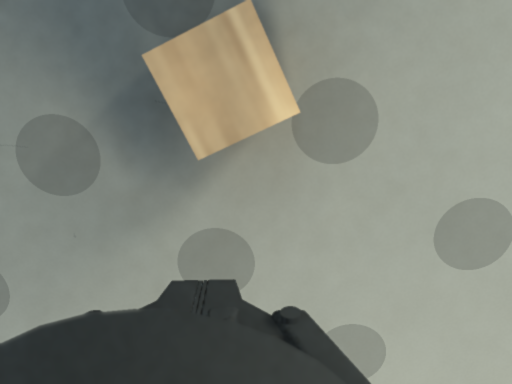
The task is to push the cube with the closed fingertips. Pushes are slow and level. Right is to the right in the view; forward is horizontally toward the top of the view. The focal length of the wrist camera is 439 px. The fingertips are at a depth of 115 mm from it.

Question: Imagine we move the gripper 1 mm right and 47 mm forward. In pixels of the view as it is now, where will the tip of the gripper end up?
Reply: (199, 121)

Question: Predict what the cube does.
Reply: It slides, and turns clockwise by about 20° (seen from above).
